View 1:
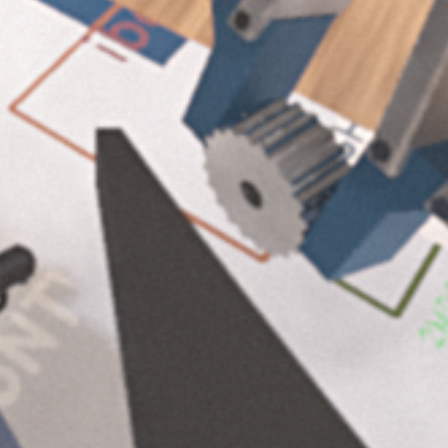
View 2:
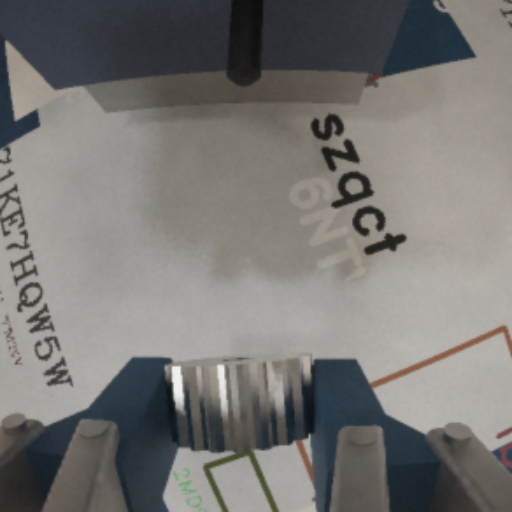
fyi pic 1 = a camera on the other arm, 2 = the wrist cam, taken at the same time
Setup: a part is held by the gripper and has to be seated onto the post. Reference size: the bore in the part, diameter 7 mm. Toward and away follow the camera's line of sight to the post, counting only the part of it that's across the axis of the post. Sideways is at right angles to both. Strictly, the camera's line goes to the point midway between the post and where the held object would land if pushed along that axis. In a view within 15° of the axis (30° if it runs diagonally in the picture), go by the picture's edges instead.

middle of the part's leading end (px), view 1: [251, 194]
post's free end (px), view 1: [31, 256]
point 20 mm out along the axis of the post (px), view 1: [120, 211]
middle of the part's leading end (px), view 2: [238, 359]
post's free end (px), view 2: [243, 81]
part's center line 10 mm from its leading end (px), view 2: [241, 406]
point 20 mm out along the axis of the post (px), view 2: [239, 175]
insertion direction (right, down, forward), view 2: [0.00, -1.00, 0.01]
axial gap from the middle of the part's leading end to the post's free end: 53.9 mm
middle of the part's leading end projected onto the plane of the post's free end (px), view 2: [242, 118]
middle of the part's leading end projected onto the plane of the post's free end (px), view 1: [35, 309]
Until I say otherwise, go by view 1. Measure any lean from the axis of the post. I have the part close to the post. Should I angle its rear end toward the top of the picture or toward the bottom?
Bottom
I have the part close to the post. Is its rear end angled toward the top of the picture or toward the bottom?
Top
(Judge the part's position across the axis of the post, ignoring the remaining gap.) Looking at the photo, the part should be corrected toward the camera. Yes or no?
Yes
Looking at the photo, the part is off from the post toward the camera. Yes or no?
No
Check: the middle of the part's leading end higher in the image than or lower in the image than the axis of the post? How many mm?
9.0 mm lower
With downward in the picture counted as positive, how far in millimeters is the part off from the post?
+9.0 mm
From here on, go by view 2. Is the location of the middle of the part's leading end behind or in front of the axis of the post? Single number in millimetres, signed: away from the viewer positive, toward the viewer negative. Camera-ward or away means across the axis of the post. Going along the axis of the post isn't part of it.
+16.4
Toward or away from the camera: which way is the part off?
Away from the camera
